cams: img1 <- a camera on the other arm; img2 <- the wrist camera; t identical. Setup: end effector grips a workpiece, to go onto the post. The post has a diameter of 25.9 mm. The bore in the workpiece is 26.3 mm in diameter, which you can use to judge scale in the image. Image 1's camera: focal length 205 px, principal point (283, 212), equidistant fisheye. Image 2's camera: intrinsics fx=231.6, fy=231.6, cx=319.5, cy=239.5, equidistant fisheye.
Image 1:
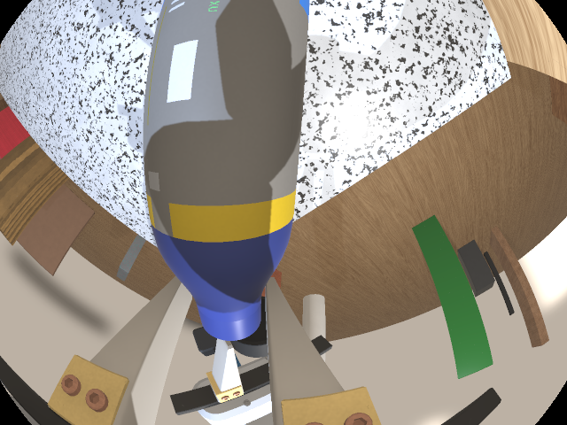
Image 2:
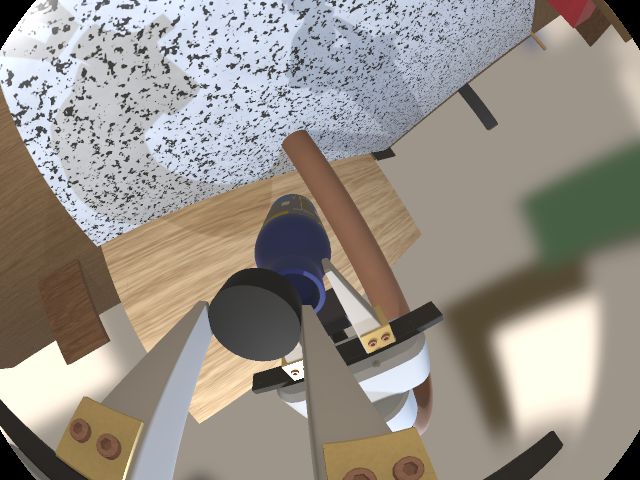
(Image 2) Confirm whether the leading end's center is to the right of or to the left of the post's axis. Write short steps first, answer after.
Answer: Leading end at (260, 305), post at (293, 297)
Gap along the axis ≈ 7.6 mm
Pushed straight on, it lands at (262, 294)
Its miss has a component of 30.6 px left
Scale that way ≈ 2.54 px/mm
Offset = 30.6 / 2.54 = 12.0 mm
=> Left

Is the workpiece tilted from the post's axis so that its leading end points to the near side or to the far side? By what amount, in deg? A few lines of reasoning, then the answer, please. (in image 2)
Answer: If it were straight, the workpiece would be seen about 37° from end-on
It's seen about 35° from end-on
Its rear end leans 37 - 35 = 2° to the near side, so its leading end points to the far side
=> Far side, 2°

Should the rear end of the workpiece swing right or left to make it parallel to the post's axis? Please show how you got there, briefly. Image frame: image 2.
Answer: Leading end at (260, 305)
10 mm back along its center line: (254, 321)
If it were straight, that would be at (257, 323)
The difference has a component of 2.8 px left
At about 3.03 px/mm, that's 2.8 / 3.03 = 0.9 mm
Its rear end leans asin(0.9 / 10) = 5° that way, so its leading end points right
=> Right

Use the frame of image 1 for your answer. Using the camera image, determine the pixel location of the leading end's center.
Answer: (254, 318)

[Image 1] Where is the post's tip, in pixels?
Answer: (230, 317)

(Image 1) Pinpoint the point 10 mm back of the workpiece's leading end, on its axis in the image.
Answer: (256, 329)

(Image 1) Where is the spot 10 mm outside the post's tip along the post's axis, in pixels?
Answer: (232, 330)

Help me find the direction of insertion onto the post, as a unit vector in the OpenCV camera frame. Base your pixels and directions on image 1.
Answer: [0.07, -0.94, -0.34]

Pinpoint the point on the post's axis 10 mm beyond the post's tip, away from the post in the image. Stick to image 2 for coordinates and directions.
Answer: (293, 312)

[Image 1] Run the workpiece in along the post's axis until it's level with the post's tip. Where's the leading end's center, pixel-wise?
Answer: (254, 307)

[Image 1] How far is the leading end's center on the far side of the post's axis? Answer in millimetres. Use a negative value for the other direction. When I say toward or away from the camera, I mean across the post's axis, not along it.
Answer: 5.3

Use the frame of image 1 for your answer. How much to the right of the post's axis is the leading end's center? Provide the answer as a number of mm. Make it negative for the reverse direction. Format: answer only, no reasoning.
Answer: 10.8

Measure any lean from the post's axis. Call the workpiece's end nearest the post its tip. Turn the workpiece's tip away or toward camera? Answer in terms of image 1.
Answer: away
